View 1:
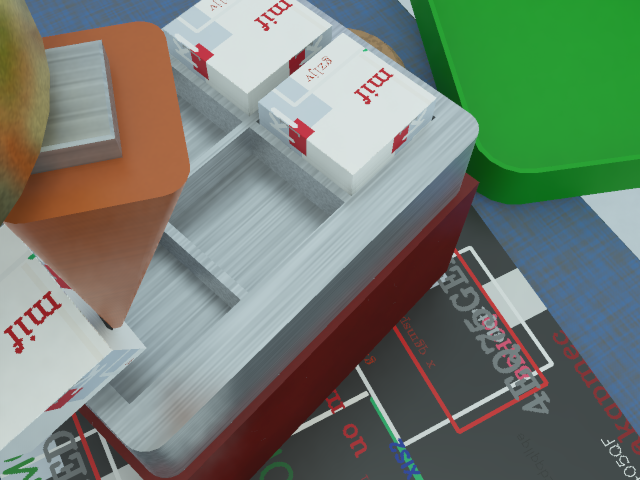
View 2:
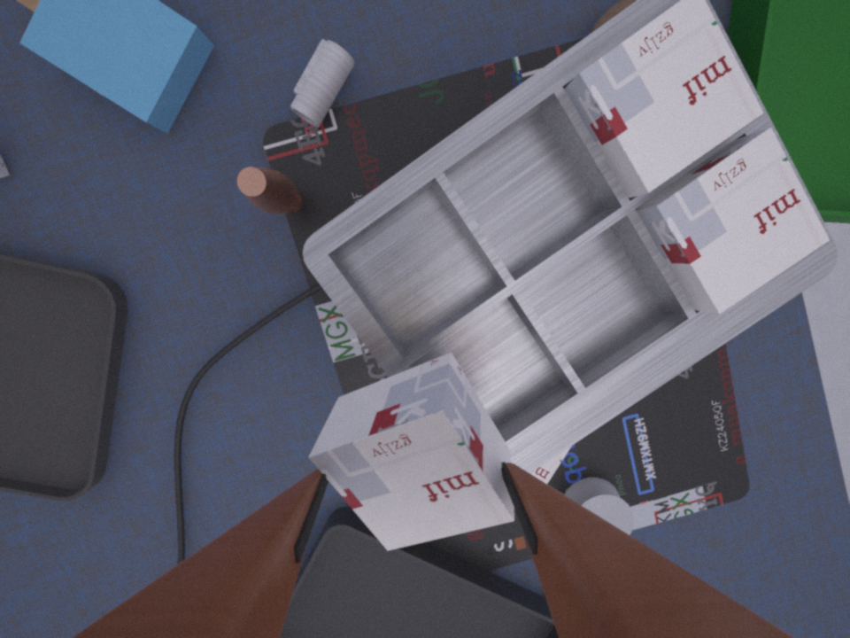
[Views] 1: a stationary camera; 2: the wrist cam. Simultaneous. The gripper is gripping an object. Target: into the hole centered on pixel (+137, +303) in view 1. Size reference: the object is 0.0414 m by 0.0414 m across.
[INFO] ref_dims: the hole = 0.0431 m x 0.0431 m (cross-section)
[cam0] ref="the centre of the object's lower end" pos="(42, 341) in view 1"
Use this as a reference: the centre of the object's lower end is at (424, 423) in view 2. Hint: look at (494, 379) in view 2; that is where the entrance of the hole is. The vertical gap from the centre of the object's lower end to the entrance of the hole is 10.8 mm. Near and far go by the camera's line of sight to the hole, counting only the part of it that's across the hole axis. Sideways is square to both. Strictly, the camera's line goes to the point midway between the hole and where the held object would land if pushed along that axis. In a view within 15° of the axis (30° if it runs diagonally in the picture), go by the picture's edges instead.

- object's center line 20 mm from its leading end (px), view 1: (6, 342)
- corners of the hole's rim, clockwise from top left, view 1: (33, 306), (144, 213), (240, 299), (129, 404)
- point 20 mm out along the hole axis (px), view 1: (123, 273)
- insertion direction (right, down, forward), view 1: [-0.01, 0.47, 0.88]
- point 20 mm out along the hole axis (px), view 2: (508, 398)
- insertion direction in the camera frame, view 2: [-0.04, -0.14, 0.99]
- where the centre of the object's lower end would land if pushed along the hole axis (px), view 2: (423, 411)
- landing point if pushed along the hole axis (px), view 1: (54, 355)
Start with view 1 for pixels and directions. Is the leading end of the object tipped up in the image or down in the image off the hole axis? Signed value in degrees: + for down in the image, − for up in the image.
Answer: -21
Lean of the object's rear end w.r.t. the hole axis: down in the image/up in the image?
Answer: down
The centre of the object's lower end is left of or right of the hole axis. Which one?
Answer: left
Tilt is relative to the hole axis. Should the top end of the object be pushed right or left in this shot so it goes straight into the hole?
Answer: Right.
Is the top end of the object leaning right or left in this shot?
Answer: Left.
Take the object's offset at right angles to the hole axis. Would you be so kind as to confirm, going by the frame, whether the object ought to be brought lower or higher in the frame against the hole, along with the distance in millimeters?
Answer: Higher, 16.3 mm
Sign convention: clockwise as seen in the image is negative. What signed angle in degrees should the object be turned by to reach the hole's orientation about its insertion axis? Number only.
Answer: 6
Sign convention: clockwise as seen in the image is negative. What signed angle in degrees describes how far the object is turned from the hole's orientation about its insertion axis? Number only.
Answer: -6
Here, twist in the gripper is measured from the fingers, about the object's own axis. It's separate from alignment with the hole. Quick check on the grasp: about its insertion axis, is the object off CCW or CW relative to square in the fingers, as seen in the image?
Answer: CCW
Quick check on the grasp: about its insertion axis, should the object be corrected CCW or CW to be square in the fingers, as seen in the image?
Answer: CW
